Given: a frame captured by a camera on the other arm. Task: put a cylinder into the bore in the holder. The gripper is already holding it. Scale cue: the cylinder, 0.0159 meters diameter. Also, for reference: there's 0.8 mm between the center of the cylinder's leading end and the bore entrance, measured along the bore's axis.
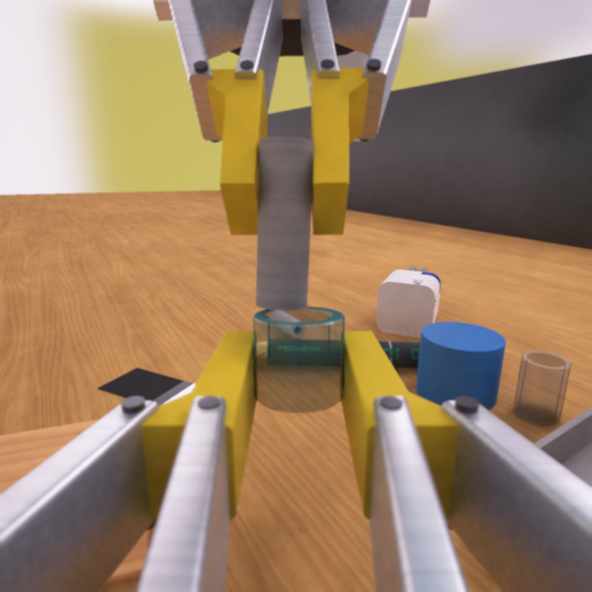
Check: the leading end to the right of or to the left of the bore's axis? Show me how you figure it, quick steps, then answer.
Leading end at [281, 305], bore at [298, 314]
Gap along the axis ≈ 0.8 mm
Pushed straight in, it lands at [281, 307]
Its miss has a component of 17.2 px to the left
Scale that way ≈ 3.36 px/mm
Offset = 17.2 / 3.36 = 5.1 mm
Final answer: left
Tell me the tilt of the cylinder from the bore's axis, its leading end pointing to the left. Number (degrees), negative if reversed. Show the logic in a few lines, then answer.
Leading end at [281, 305]
30 mm back along its center line: [285, 206]
If it were straight, that would be at [280, 206]
The difference has a component of 4.5 px to the right
At about 3.36 px/mm, that's 4.5 / 3.36 = 1.3 mm
Its back end leans asin(1.3 / 30) = 2° that way, so its leading end points to the left
Final answer: 2
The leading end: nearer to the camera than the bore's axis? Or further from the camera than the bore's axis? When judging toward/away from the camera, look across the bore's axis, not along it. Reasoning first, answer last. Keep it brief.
Leading end at [281, 305], bore at [298, 314]
Gap along the axis ≈ 0.8 mm
Pushed straight in, it lands at [281, 307]
Its miss has a component of 7.0 px further from the camera
Scale that way ≈ 0.67 px/mm
Offset = 7.0 / 0.67 = 10.4 mm
Final answer: further
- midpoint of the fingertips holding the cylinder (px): [285, 210]
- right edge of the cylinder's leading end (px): [307, 306]
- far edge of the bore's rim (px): [298, 308]
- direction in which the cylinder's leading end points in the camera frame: [-0.04, 0.99, 0.16]
